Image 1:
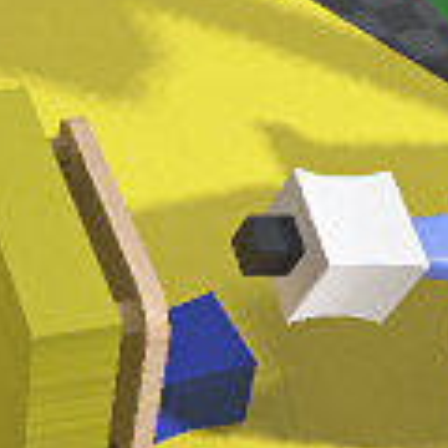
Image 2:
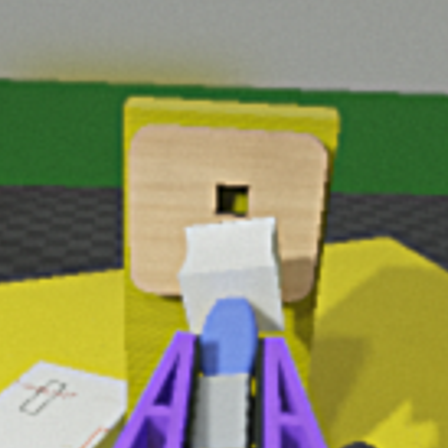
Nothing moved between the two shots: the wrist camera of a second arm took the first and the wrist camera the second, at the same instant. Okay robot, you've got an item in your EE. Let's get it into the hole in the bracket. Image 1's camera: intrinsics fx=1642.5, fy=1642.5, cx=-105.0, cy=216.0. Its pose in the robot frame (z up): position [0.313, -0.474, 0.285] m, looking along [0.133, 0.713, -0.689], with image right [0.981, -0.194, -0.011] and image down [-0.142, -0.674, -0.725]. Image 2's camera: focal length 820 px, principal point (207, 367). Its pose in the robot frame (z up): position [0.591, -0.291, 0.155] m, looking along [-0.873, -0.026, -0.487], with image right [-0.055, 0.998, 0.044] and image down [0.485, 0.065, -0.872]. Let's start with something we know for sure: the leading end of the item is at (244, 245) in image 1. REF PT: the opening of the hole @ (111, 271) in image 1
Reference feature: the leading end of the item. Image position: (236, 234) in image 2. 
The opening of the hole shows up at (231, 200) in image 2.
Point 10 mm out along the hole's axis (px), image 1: (168, 263)
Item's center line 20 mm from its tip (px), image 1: (348, 246)
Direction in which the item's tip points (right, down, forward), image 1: [-0.96, -0.02, -0.28]
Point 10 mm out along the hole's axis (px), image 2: (230, 212)
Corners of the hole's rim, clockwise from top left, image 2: (216, 183), (249, 185), (247, 217), (214, 215)
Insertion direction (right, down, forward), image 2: [0.05, -0.49, 0.87]
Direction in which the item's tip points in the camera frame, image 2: [0.06, -0.66, 0.75]
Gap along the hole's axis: 24.0 mm
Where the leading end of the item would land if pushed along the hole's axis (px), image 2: (239, 203)
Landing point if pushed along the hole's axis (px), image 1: (107, 266)
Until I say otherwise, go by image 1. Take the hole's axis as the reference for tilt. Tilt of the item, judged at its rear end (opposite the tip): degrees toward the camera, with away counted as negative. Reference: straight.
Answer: -9°
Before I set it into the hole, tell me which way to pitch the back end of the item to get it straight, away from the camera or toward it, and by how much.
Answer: Toward the camera by 9°
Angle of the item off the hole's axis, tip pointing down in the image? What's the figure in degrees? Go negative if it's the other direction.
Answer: -8
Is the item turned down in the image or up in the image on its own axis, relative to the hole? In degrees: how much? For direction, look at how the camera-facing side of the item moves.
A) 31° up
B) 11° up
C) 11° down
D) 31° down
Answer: C
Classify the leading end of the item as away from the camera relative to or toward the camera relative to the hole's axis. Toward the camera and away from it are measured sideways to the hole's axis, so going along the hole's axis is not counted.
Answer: Away
